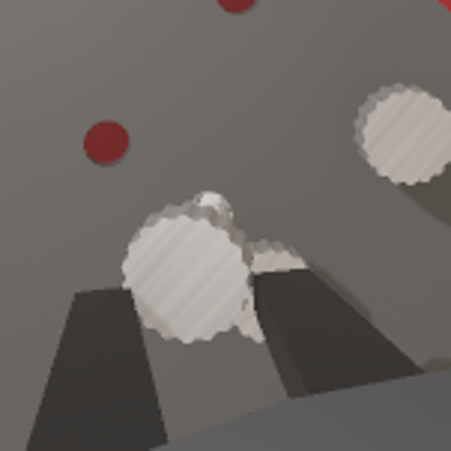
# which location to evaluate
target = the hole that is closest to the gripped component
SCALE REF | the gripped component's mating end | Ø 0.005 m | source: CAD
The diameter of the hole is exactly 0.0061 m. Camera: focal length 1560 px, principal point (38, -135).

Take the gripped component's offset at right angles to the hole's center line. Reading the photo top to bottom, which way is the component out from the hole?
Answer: Toward the top
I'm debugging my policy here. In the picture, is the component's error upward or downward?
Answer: Upward
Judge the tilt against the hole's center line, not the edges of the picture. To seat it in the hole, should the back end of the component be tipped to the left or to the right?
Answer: right
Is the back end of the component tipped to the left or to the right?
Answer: left
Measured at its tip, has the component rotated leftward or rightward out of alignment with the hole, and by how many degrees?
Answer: Rightward, 13°
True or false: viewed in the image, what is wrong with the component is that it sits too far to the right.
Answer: True
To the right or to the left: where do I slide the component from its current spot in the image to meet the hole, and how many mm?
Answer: To the left, 8.4 mm
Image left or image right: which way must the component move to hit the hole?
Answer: Image left
